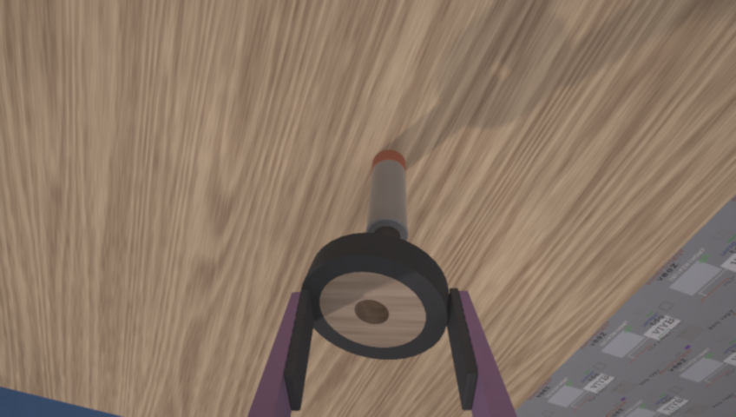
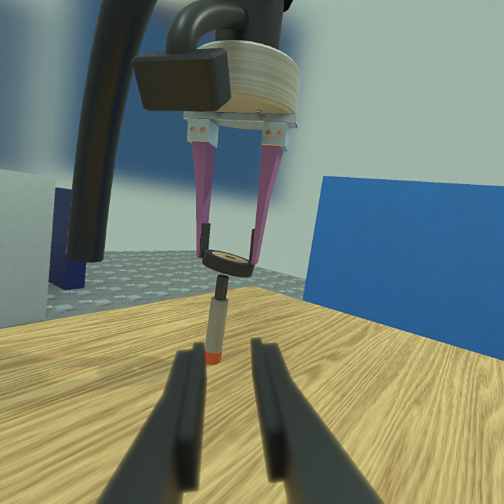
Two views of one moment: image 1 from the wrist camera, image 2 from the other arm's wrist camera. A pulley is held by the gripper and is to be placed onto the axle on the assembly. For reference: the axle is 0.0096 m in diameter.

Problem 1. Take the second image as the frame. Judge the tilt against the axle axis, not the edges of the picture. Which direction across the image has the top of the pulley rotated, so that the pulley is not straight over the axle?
Right

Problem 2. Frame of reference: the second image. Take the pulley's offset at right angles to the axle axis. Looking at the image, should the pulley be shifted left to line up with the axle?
Yes
